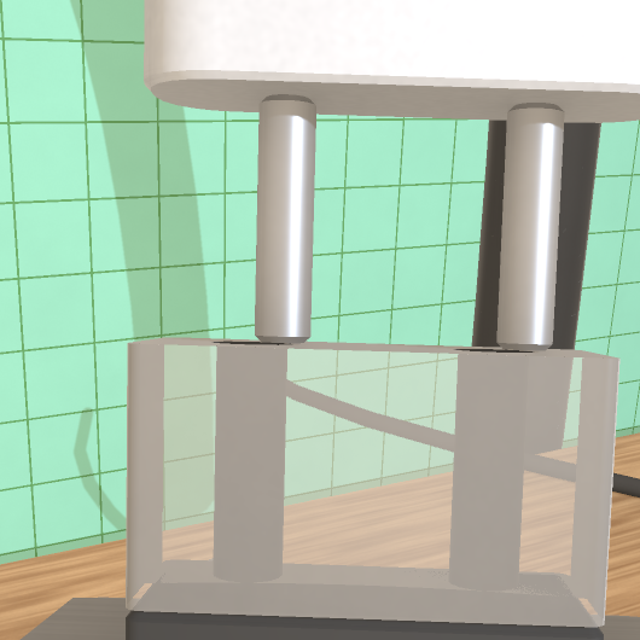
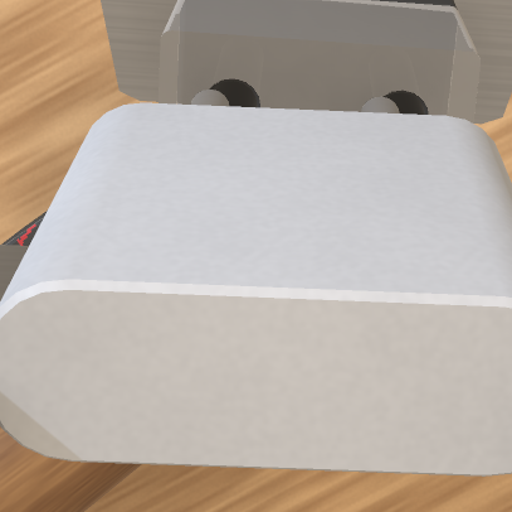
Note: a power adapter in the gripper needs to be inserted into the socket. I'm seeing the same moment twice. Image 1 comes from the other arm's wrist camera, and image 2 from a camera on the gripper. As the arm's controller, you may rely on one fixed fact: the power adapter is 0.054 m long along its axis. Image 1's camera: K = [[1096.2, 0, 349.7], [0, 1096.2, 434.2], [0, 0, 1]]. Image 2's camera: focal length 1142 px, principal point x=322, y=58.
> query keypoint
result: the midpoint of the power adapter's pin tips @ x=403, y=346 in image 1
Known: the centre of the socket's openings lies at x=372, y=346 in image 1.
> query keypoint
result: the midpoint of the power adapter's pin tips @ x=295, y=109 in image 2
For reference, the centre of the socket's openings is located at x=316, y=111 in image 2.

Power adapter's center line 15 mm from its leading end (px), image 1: x=410, y=150
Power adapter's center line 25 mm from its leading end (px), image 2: x=291, y=204
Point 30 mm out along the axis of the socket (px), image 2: x=317, y=229
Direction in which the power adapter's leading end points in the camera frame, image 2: [-0.01, -0.30, 0.95]
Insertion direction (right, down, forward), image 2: [-0.01, -0.30, 0.95]
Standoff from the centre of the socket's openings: 0.1 mm
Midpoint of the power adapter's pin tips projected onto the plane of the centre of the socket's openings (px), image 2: x=295, y=109
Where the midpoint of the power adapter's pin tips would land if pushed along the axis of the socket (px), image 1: x=403, y=347
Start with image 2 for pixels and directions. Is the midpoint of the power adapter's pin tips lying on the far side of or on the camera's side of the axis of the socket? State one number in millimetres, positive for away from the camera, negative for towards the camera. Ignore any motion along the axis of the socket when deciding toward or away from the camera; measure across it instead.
-0.2
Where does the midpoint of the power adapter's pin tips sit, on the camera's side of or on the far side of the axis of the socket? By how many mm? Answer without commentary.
0.2 mm to the camera's side
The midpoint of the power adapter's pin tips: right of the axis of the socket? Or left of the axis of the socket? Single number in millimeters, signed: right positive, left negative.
-2.4
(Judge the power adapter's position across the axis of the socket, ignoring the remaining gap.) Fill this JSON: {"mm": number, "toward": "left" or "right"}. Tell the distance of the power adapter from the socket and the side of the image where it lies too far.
{"mm": 2.4, "toward": "left"}
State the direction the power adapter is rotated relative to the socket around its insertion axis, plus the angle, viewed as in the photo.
counterclockwise, 2°
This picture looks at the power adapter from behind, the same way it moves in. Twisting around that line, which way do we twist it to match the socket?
Clockwise.
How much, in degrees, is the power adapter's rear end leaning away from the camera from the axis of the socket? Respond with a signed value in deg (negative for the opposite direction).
0
